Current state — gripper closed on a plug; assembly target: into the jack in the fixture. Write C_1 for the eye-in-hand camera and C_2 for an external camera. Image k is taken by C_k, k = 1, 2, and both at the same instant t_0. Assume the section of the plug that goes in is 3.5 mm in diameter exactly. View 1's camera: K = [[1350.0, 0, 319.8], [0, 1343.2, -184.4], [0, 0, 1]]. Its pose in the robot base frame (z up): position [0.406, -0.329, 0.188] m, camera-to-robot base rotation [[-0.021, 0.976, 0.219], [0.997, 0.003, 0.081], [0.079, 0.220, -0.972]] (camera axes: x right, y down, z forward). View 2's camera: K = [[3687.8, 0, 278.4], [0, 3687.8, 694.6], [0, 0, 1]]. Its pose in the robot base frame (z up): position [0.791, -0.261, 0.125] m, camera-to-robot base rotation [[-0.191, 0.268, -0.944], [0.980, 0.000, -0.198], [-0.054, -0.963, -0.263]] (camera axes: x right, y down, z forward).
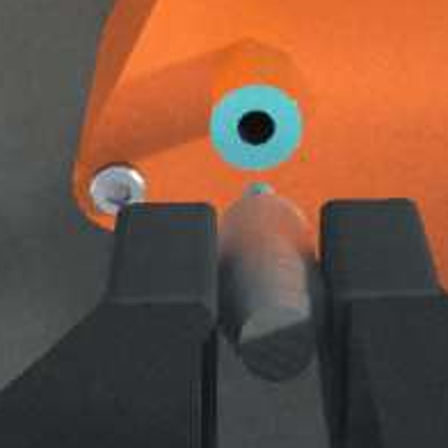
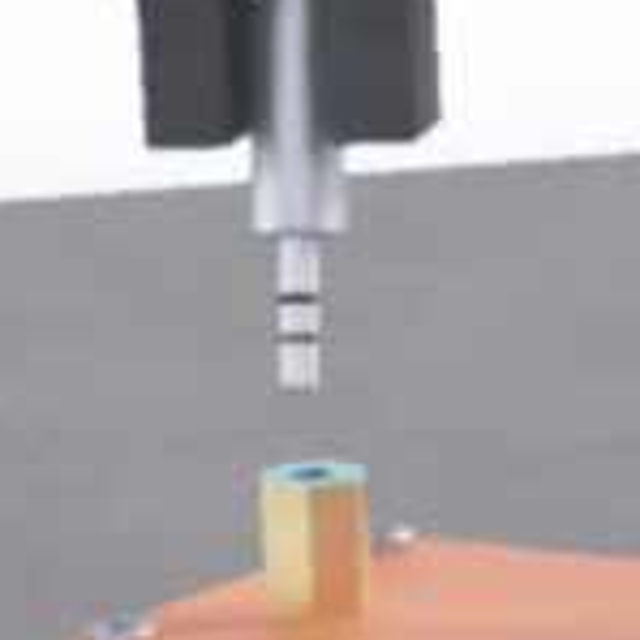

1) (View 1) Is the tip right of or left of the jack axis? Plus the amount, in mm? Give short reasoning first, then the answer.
Tip at (257, 198), jack at (256, 127)
Gap along the axis ≈ 8.3 mm
Pushed straight in, it lands at (254, 159)
Its miss has a component of 3.9 px left
Scale that way ≈ 9.49 px/mm
Offset = 3.9 / 9.49 = 0.4 mm
Answer: Left, 0.4 mm
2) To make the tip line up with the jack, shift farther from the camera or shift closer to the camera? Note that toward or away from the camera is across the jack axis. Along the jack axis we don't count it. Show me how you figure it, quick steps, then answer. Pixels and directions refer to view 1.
View 1: tip at (257, 198), jack at (256, 127)
View 2: tip at (298, 391), jack at (312, 474)
Let g be the gap along the axis, d the offset away from view 1's camera, and s the offset to the right in view 1
s ≈ -0.4 mm
In view 1 it looks 6.9 mm out along the axis: 0.44 g + 0.9 d = 6.9
In view 2 it looks 7.4 mm out along the axis: 0.98 g - 0.2 d - 0.02 s = 7.4
Solving: g = 8.3 mm, d = 3.6 mm
Answer: Closer
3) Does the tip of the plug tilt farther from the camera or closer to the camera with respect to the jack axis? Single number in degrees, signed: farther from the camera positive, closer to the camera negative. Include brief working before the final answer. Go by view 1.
Tip at (257, 198)
30 mm back along its center line: (271, 300)
If it were straight, that would be at (269, 387)
The difference has a component of 79.5 px closer to the camera
At about 11.31 px/mm, that's 79.5 / 11.31 = 7.0 mm
Its back end leans asin(7.0 / 30) = 13° that way, so its tip points farther from the camera
Answer: 13
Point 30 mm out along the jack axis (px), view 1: (267, 286)
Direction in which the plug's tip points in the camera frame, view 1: [-0.08, 0.02, 1.00]
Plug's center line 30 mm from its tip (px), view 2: (296, 53)
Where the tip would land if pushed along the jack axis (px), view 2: (303, 482)
